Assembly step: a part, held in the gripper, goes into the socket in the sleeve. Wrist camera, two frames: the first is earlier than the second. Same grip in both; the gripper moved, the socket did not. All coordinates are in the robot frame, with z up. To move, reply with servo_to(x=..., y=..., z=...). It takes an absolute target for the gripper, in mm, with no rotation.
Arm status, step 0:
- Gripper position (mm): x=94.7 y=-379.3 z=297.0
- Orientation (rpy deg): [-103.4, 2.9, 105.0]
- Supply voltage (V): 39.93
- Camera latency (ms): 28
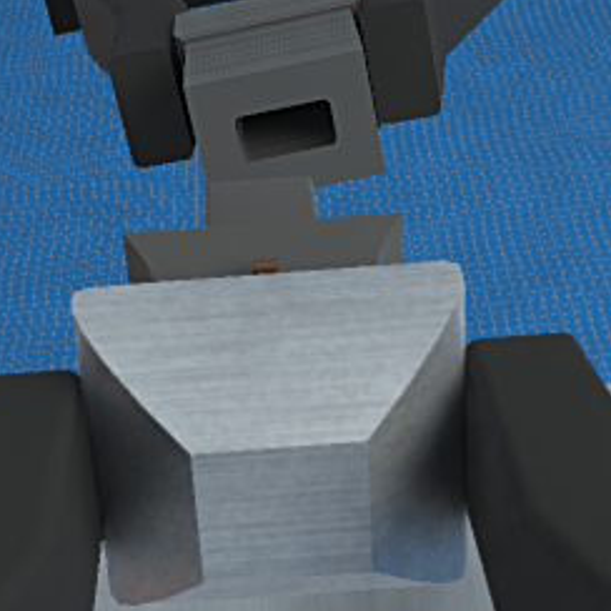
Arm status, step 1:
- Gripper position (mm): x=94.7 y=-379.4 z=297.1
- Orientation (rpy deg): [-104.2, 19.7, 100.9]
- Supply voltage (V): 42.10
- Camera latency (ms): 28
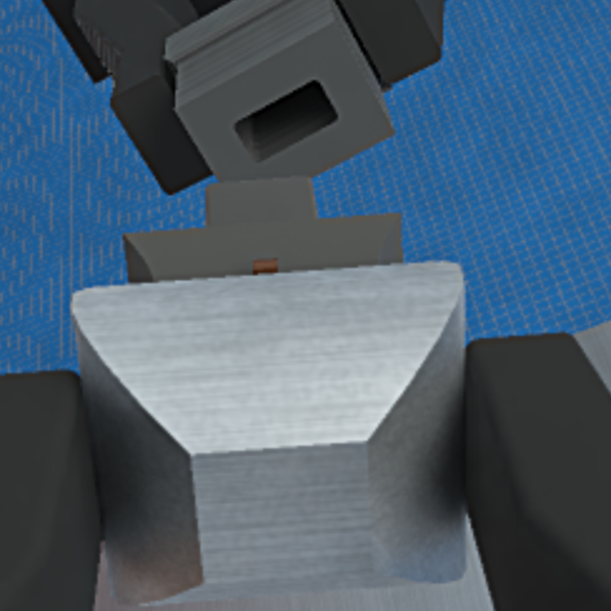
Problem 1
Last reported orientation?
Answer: [-104.2, 19.7, 100.9]
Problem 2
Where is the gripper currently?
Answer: x=94.7 y=-379.4 z=297.1
